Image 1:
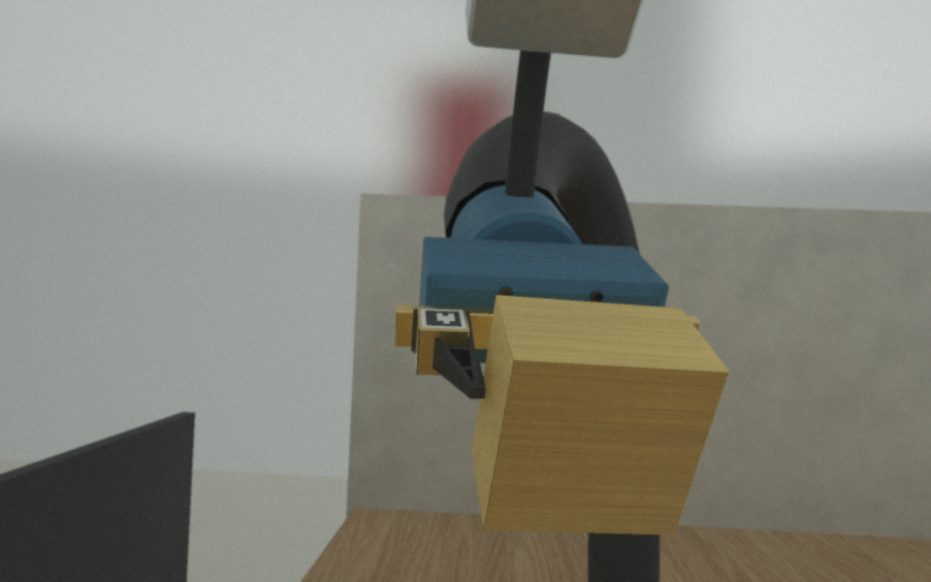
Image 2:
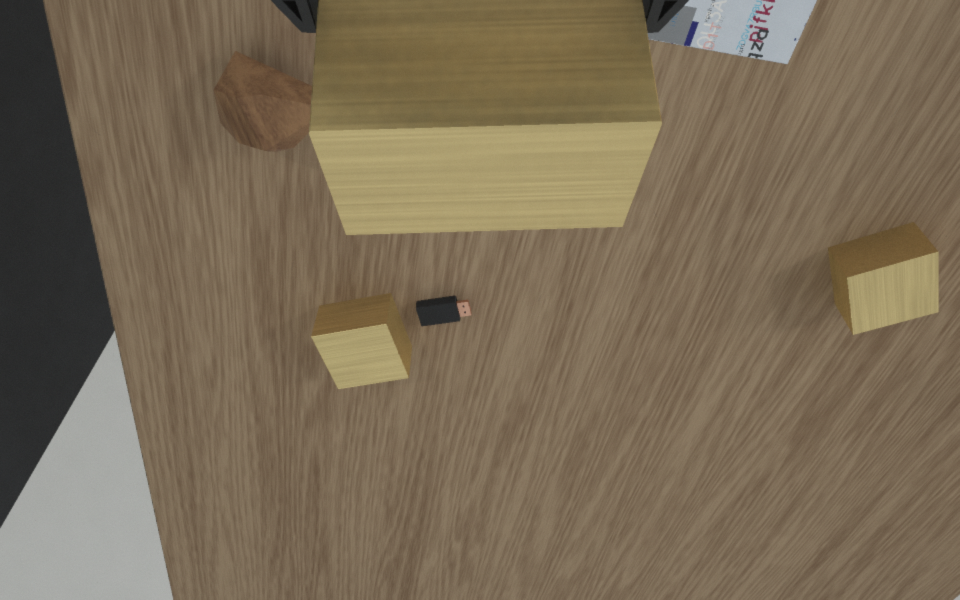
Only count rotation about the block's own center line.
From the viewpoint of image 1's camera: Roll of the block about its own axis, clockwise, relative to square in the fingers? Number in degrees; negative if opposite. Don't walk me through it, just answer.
1.9

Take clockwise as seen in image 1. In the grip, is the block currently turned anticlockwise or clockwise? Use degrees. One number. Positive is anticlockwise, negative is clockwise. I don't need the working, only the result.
-1.9

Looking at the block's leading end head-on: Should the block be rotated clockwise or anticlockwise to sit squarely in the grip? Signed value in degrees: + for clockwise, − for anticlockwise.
-1.9
